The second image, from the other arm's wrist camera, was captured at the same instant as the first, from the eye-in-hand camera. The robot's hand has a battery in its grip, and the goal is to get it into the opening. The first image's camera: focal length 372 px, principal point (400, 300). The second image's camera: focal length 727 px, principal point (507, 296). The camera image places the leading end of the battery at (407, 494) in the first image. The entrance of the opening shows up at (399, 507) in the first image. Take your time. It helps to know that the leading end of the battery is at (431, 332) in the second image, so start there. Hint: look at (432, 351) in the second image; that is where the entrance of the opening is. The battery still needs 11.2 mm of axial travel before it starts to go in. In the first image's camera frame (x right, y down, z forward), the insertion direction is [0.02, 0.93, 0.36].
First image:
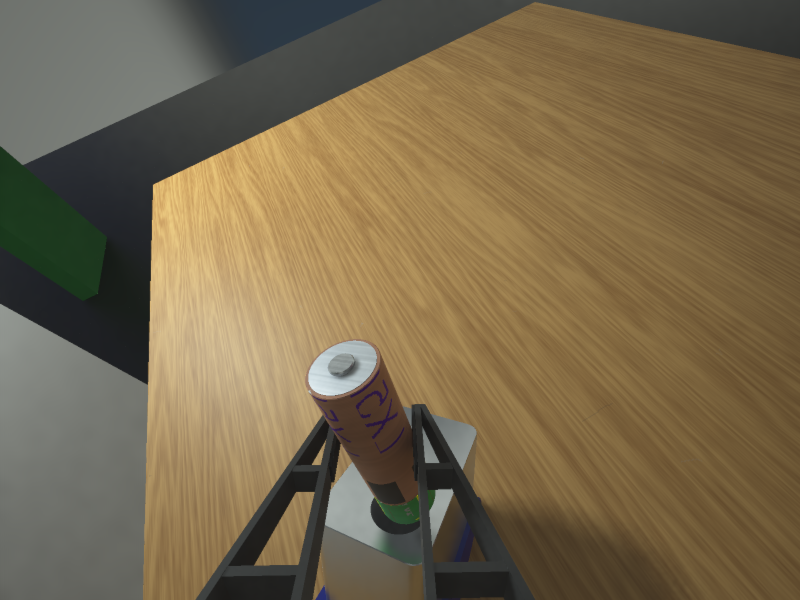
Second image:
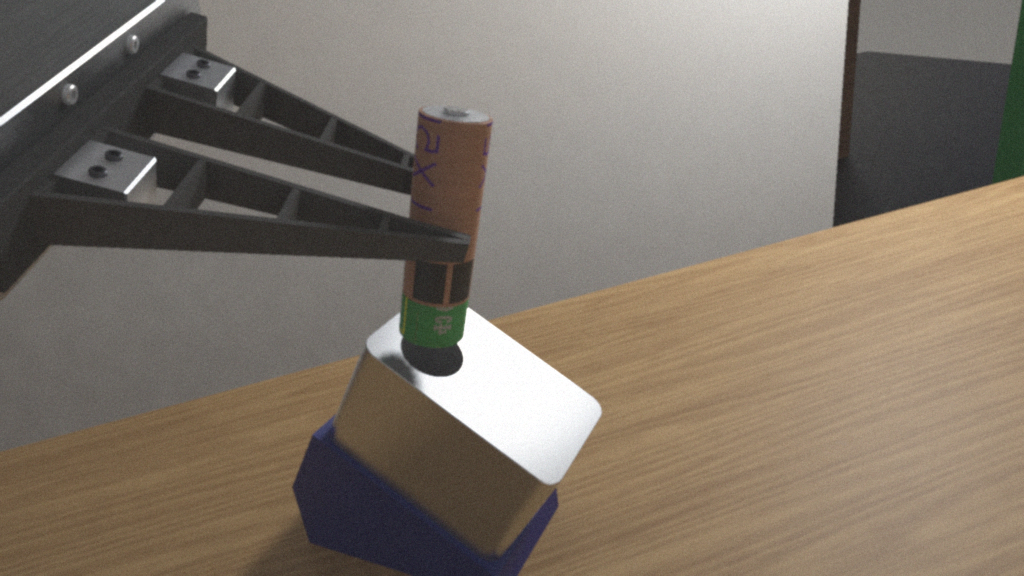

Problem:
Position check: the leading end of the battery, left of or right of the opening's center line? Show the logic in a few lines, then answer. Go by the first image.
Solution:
Tip at (407, 494), opening at (399, 507)
Gap along the axis ≈ 11.2 mm
Pushed straight in, it lands at (408, 516)
Its miss has a component of 8.8 px right
Scale that way ≈ 2.59 px/mm
Offset = 8.8 / 2.59 = 3.4 mm
Final answer: Right
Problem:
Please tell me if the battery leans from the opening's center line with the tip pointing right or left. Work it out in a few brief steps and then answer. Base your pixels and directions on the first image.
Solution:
Tip at (407, 494)
50 mm back along its center line: (366, 412)
If it were straight, that would be at (406, 378)
The difference has a component of 39.8 px left
At about 3.25 px/mm, that's 39.8 / 3.25 = 12.2 mm
Its tail end leans asin(12.2 / 50) = 14° that way, so its tip points right
Final answer: Right
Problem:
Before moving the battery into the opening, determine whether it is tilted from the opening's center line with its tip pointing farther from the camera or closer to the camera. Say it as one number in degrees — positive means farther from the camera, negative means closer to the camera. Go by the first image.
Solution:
15
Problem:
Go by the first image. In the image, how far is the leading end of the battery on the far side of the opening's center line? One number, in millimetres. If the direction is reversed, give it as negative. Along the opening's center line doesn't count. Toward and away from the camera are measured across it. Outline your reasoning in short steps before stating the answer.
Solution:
The first image: tip at (407, 494), opening at (399, 507)
The second image: tip at (431, 332), opening at (432, 351)
Let g be the gap along the axis, d the offset away from the first image's camera, and s the offset to the right in the first image
s ≈ 3.4 mm
In the first image it looks 4.3 mm out along the axis: 0.64 g + 0.77 d - 0.01 s = 4.3
In the second image it looks -3.1 mm across the axis (right is positive): 0.98 d + 0.19 s = -3.1
Solving: g = 11.4 mm, d = -3.8 mm
Final answer: -3.8
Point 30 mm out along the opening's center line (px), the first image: (397, 446)
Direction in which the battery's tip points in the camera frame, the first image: [0.26, 0.78, 0.57]
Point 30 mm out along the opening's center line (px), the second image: (464, 288)
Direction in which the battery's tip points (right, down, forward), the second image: [-0.14, 0.89, 0.43]
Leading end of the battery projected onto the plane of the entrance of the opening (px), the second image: (420, 354)
